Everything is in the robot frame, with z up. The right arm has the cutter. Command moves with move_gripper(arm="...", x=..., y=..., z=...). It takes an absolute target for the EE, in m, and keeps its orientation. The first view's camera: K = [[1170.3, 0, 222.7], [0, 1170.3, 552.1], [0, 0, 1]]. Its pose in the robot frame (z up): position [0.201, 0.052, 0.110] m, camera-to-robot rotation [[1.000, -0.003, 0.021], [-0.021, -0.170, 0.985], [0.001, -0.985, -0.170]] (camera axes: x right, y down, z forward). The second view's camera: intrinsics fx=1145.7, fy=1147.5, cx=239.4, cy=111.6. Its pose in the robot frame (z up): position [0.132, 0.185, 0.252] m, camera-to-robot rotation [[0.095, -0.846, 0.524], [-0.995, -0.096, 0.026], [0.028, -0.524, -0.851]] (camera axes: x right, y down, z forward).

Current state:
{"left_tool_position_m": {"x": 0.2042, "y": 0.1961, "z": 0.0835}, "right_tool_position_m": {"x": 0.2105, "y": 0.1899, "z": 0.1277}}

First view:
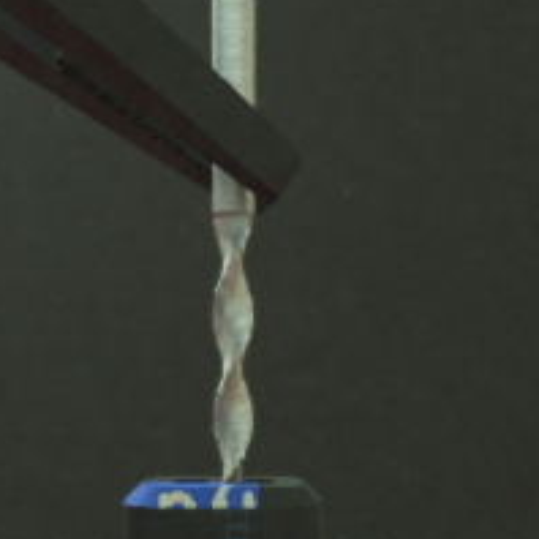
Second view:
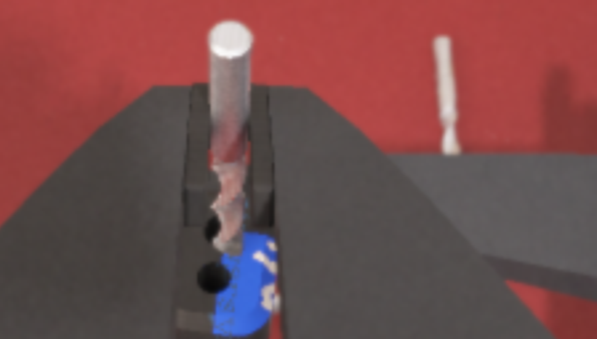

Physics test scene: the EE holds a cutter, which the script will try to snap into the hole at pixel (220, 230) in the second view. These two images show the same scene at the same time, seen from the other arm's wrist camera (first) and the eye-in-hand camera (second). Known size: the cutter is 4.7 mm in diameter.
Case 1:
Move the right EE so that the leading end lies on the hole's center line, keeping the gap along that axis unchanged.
move_gripper(arm="right", x=0.2133, y=0.1914, z=0.1277)

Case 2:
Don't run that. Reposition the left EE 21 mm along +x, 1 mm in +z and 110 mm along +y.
move_gripper(arm="left", x=0.2252, y=0.3061, z=0.0845)
